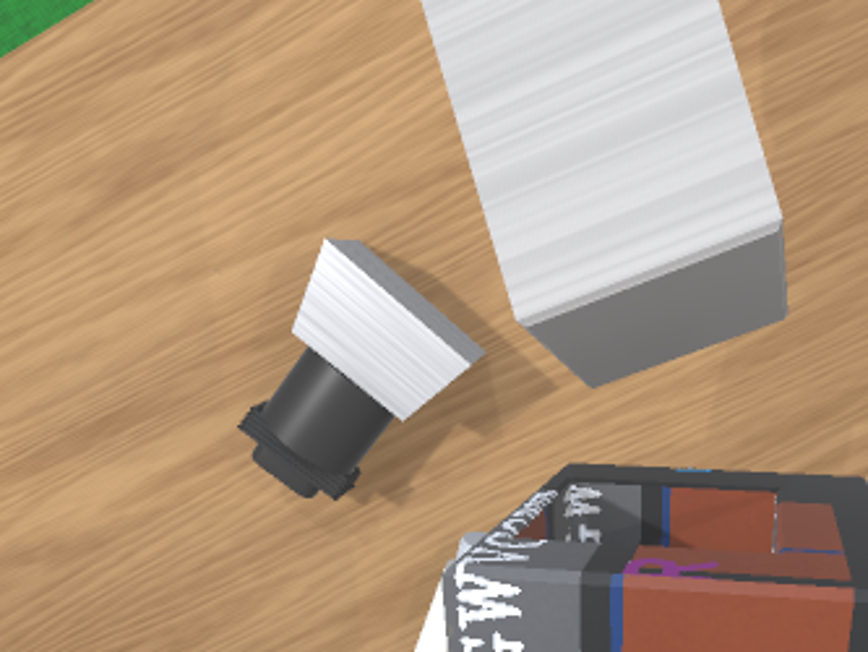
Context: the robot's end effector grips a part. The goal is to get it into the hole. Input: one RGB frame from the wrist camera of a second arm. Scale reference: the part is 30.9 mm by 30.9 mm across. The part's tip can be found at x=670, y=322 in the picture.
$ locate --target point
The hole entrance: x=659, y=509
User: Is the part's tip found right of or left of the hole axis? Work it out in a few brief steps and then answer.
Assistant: Tip at x=670, y=322, hole at x=659, y=509
Gap along the axis ≈ 25.0 mm
Pushed straight in, it lands at x=665, y=513
Its miss has a component of 6.7 px right
Scale that way ≈ 7.09 px/mm
Offset = 6.7 / 7.09 = 0.9 mm
Answer: right
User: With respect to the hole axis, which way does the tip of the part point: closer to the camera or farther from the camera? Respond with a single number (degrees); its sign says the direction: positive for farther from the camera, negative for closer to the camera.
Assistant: -23
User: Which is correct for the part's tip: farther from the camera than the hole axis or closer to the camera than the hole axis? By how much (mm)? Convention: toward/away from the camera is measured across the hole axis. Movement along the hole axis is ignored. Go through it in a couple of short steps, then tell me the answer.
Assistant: Tip at x=670, y=322, hole at x=659, y=509
Gap along the axis ≈ 25.0 mm
Pushed straight in, it lands at x=665, y=513
Its miss has a component of 3.8 px closer to the camera
Scale that way ≈ 1.85 px/mm
Offset = 3.8 / 1.85 = 2.1 mm
Answer: closer, 2.1 mm
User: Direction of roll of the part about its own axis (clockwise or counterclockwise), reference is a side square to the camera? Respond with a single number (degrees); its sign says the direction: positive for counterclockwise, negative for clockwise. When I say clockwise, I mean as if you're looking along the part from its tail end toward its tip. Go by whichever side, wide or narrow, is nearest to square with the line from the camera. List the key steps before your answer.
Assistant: Across its tip, its midline runs from x=564, y=362 to x=781, y=281
Square to the camera, that would run from x=562, y=360 to x=781, y=284
So it's rolled about 4° clockwise
Answer: -4
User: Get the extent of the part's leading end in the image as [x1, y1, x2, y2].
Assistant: [526, 231, 784, 388]
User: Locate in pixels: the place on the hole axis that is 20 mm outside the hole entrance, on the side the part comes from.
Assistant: x=662, y=362
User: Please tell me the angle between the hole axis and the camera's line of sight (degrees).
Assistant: 75°
